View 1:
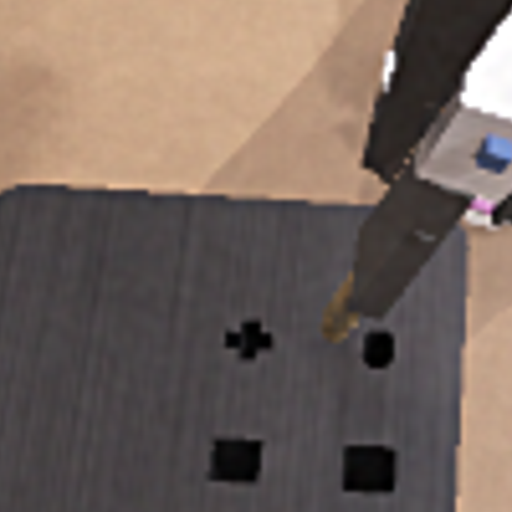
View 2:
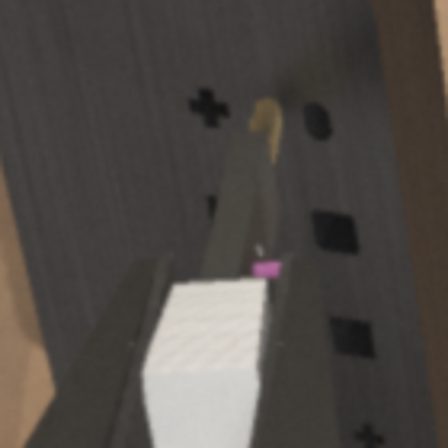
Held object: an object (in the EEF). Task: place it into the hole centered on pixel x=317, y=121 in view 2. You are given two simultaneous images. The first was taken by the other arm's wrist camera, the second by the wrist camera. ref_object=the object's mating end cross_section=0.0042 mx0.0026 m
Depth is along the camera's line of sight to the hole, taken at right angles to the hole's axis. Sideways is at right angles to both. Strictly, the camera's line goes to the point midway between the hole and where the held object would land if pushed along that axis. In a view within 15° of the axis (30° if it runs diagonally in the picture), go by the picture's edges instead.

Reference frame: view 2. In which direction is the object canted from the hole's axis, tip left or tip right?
Left
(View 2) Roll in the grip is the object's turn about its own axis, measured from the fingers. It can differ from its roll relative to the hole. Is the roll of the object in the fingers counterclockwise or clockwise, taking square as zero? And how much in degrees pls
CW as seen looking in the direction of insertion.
Counterclockwise, 4°
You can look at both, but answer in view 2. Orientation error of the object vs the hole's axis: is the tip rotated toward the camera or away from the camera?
Away
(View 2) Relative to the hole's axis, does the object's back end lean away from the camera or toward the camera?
Toward
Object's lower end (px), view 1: (333, 324)
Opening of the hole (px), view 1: (378, 349)
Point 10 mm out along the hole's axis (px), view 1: (379, 294)
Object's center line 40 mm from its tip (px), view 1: (492, 109)
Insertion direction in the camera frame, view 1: [-0.06, 0.63, 0.78]
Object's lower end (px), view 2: (268, 114)
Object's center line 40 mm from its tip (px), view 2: (216, 371)
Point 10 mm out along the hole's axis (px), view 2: (273, 174)
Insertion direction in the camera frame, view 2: [0.37, -0.40, 0.84]
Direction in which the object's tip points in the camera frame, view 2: [0.01, -0.41, 0.91]
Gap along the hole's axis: 1.8 mm
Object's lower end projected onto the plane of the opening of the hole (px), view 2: (276, 105)
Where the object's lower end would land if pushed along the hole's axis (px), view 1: (333, 334)
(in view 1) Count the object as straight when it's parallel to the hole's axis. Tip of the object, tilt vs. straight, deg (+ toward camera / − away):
-3°
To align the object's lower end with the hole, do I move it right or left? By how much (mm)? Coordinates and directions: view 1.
Right, 4.6 mm
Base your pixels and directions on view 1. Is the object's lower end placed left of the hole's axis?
Yes
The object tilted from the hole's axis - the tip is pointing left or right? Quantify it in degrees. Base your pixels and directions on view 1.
Left, 21°
